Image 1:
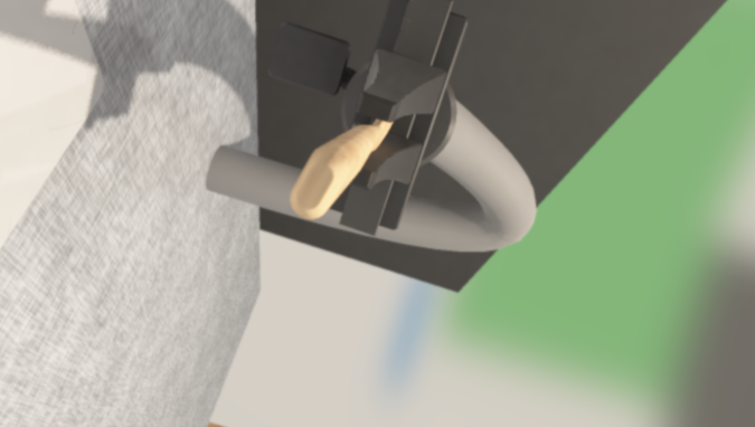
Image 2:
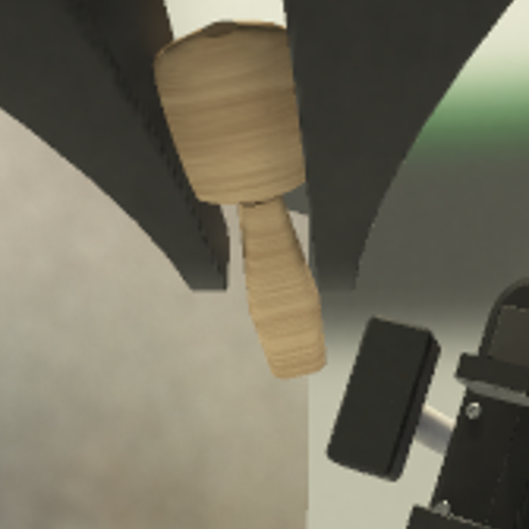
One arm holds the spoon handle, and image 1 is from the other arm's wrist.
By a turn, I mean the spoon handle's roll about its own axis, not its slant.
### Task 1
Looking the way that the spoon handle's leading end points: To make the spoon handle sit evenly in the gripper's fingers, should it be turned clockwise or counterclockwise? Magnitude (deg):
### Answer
clockwise, 12.9°
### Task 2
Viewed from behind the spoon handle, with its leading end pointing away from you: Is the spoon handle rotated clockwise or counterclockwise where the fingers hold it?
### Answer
counterclockwise
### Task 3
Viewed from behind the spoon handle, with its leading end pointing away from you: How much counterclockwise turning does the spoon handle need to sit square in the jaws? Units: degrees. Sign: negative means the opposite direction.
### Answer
-12.9
